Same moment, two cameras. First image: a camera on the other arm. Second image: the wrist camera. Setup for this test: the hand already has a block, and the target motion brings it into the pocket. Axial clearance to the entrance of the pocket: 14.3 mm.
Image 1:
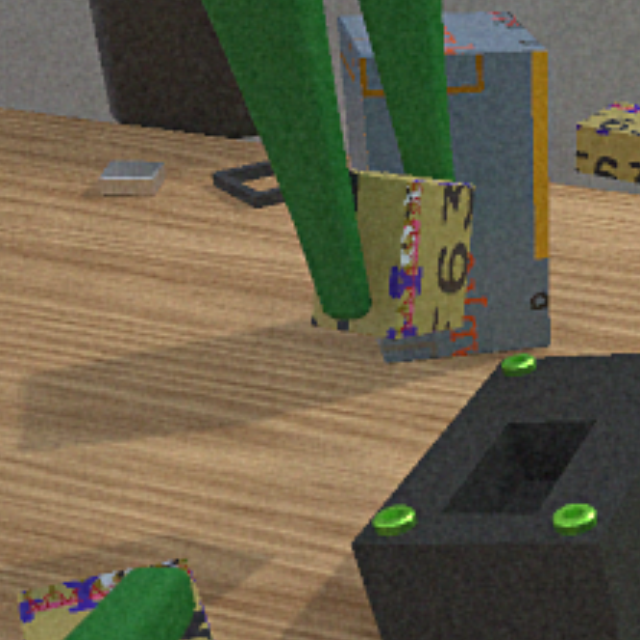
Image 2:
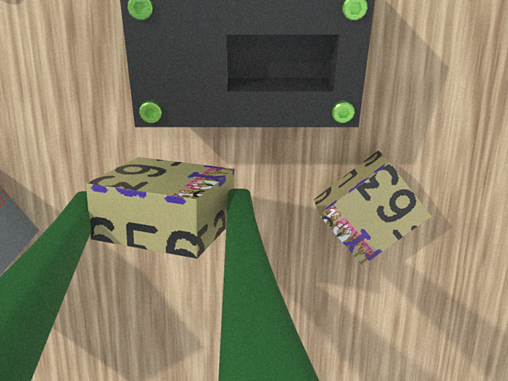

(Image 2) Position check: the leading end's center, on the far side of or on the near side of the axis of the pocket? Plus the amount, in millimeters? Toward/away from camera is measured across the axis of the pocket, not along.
Far side, 34 mm

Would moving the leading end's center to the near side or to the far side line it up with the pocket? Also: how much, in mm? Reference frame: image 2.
Near side, 34 mm

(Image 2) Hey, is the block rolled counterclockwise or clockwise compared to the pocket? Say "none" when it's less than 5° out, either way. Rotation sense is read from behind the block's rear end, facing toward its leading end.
none

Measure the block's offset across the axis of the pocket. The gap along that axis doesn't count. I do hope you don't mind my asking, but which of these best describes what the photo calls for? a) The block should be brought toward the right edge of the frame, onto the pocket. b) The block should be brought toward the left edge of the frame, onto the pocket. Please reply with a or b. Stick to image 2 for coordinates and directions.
a

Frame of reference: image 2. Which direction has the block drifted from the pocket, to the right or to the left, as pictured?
It has drifted to the left.

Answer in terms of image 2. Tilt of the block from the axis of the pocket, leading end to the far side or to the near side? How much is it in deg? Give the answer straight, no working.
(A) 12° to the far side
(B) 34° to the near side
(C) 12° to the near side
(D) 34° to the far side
A

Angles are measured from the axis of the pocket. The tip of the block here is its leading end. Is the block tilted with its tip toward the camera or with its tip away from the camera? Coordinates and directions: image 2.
It's tilted 12° with its tip away from the camera.

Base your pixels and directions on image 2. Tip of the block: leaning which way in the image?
Right
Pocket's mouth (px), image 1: (521, 465)
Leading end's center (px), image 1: (390, 326)
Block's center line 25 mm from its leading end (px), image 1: (401, 187)
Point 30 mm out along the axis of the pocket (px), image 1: (480, 295)
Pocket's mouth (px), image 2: (281, 63)
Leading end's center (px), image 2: (185, 187)
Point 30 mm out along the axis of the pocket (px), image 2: (289, 104)
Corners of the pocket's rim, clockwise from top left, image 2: (225, 34), (339, 34), (333, 91), (226, 91)
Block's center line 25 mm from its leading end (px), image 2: (144, 218)
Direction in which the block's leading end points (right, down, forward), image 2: [0.32, -0.31, 0.89]
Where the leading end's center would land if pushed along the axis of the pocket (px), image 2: (189, 164)
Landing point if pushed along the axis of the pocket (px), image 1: (410, 397)

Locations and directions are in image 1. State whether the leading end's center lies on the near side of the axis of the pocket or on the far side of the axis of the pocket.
Far side
